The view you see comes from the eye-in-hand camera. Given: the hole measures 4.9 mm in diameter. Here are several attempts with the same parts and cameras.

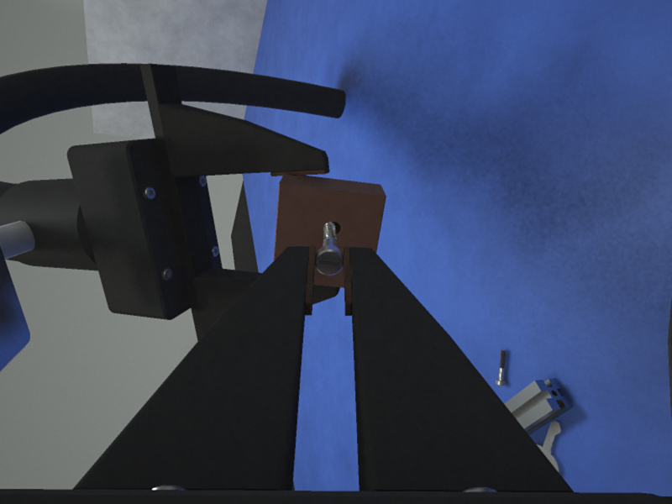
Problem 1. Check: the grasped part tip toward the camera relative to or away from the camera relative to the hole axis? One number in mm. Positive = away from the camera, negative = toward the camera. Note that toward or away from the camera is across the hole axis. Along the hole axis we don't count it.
-3.8

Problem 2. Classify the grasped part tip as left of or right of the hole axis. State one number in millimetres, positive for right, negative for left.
-1.4
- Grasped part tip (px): (329, 227)

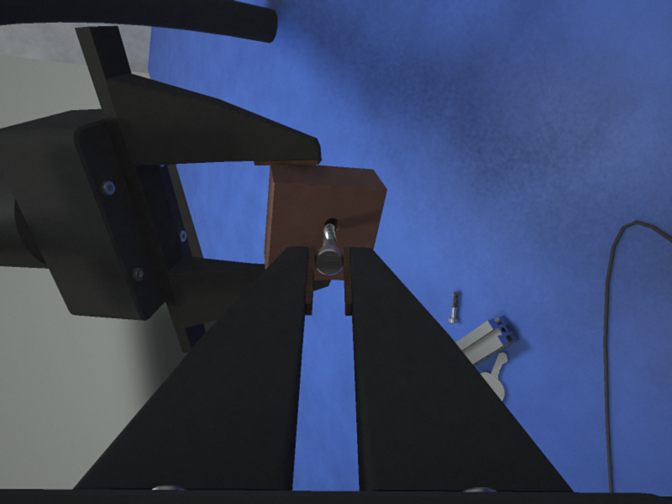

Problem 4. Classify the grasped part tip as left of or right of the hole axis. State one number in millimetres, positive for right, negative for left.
-1.3
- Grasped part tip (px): (329, 229)

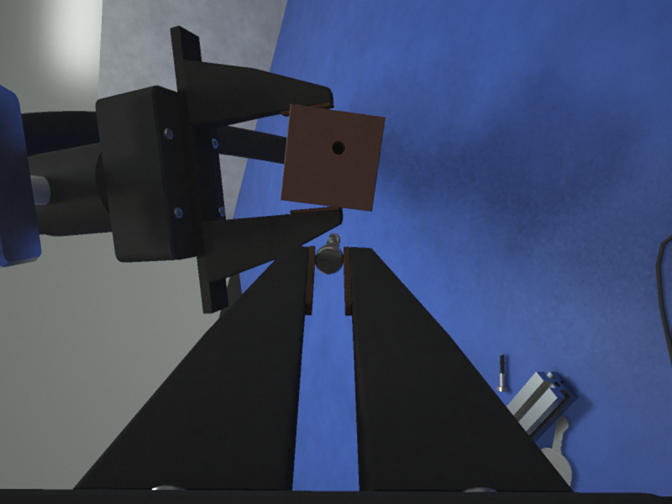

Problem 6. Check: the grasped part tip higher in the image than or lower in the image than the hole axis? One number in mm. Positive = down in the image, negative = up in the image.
30.8

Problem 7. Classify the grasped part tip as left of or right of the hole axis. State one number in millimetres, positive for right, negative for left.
-2.7
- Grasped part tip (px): (334, 238)

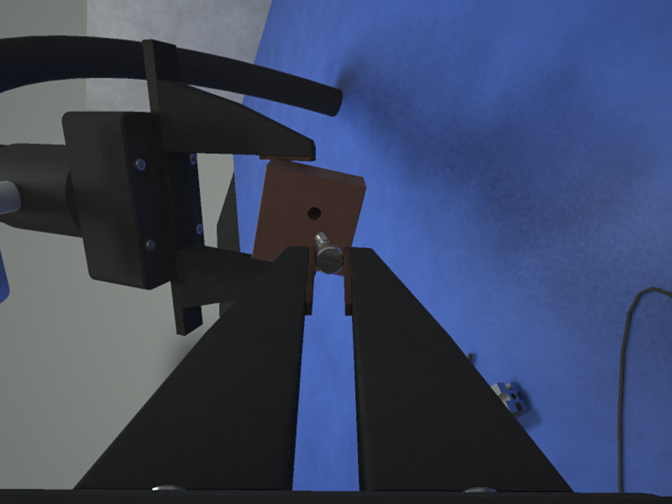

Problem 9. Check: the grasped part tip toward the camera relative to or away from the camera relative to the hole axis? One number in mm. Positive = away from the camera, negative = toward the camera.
2.0

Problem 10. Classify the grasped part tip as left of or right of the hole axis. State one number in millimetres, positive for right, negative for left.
3.0
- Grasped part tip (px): (321, 238)

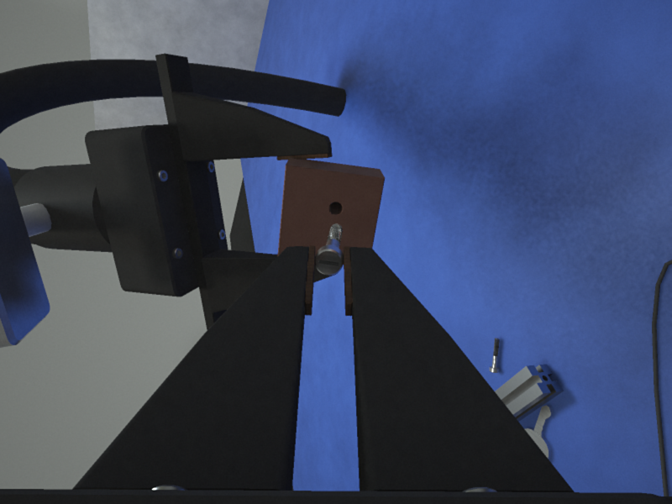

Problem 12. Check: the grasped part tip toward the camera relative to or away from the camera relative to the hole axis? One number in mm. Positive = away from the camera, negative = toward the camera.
0.4

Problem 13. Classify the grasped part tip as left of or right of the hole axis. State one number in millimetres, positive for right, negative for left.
0.0
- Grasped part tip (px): (336, 229)

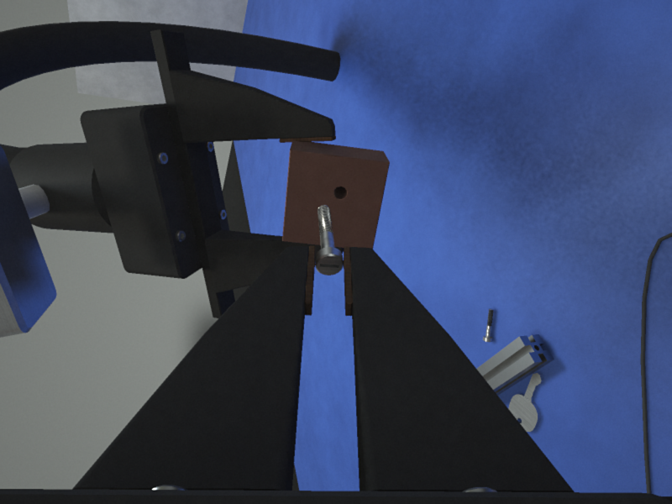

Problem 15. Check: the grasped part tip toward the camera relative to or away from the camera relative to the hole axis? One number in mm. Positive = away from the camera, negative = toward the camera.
-3.4

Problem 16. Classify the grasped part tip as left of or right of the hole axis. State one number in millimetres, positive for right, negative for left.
-6.1
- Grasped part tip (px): (323, 210)

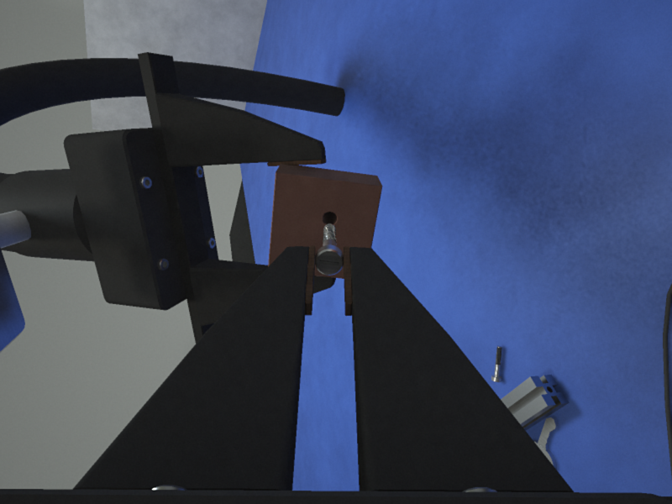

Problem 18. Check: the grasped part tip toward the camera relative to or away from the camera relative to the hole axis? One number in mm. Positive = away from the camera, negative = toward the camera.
0.0

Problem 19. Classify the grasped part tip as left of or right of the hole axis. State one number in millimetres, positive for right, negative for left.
0.0
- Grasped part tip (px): (329, 229)

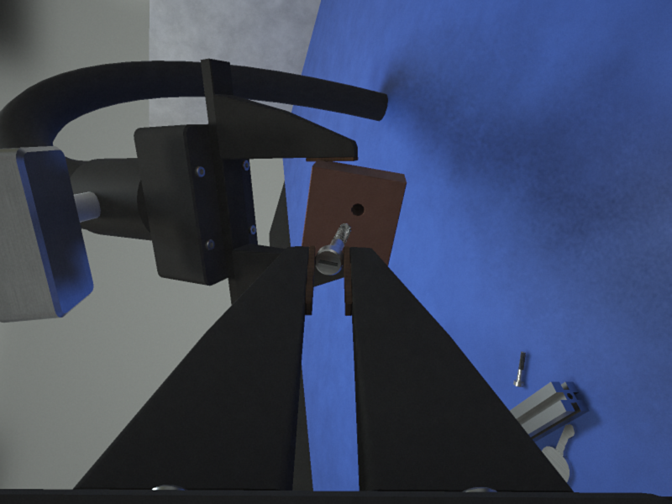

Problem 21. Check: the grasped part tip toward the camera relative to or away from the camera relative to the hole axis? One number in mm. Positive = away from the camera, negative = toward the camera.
-1.3

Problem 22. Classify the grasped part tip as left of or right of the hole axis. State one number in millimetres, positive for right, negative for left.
-3.0
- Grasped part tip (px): (345, 229)
